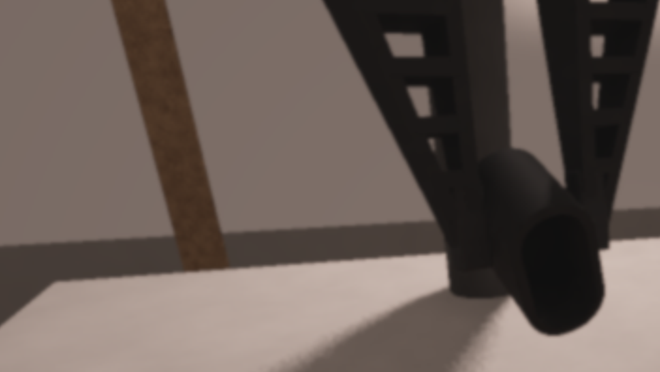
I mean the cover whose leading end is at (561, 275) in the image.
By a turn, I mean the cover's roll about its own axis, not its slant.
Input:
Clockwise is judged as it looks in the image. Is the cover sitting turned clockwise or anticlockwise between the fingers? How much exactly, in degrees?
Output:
Anticlockwise, 17°

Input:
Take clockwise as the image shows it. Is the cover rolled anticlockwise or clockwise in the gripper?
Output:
Anticlockwise
